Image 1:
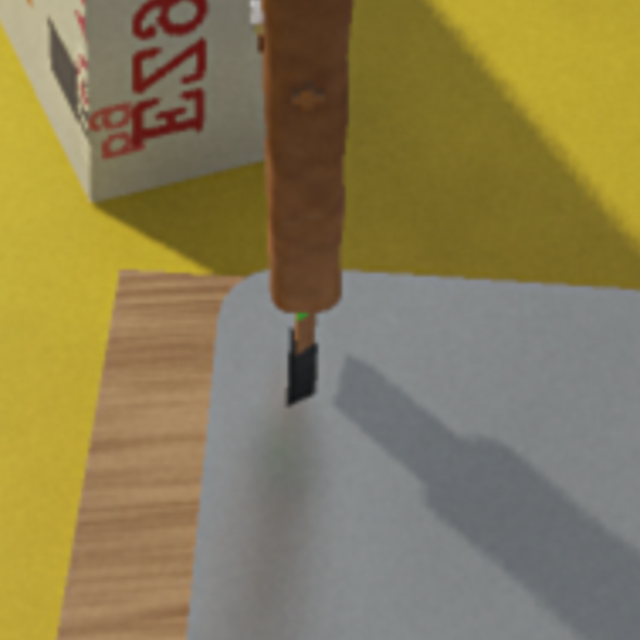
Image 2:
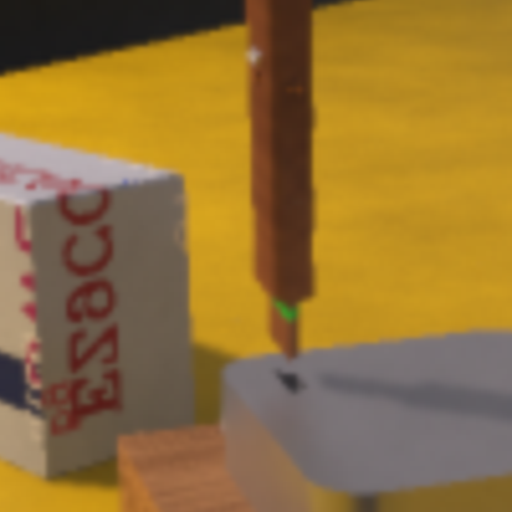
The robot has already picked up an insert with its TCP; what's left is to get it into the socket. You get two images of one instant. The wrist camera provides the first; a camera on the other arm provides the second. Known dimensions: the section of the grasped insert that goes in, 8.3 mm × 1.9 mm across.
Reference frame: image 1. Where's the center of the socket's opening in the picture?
(302, 367)
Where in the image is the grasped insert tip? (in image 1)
(303, 317)
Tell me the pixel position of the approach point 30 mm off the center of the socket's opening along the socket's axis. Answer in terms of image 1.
(326, 128)
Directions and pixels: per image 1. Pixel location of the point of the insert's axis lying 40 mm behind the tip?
(304, 48)
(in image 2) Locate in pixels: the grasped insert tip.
(285, 347)
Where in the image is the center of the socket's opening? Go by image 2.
(292, 381)
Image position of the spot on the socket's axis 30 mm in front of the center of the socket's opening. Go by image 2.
(287, 171)
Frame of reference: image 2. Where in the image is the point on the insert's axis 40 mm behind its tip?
(280, 81)
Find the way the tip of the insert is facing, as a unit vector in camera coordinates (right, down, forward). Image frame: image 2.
[-0.02, 0.87, 0.50]
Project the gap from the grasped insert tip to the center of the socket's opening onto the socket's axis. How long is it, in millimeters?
4.4 mm
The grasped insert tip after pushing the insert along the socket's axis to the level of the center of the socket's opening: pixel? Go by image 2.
(285, 376)
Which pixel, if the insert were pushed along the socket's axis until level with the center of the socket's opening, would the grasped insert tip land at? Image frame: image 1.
(300, 348)
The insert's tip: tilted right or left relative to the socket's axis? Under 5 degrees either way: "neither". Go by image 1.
neither
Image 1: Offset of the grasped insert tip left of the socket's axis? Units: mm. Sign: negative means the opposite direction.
0.4
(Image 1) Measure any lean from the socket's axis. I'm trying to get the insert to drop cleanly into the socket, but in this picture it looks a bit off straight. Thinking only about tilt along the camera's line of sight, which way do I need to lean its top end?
Away from the camera
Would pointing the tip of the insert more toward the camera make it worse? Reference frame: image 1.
No
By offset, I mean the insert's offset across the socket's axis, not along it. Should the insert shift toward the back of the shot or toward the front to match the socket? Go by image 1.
Toward the front
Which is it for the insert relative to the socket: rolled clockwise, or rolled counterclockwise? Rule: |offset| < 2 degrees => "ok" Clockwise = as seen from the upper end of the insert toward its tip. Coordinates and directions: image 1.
Counterclockwise
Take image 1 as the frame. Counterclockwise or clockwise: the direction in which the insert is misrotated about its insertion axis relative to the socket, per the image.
counterclockwise
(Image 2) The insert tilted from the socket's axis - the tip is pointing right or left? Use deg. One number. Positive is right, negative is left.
0
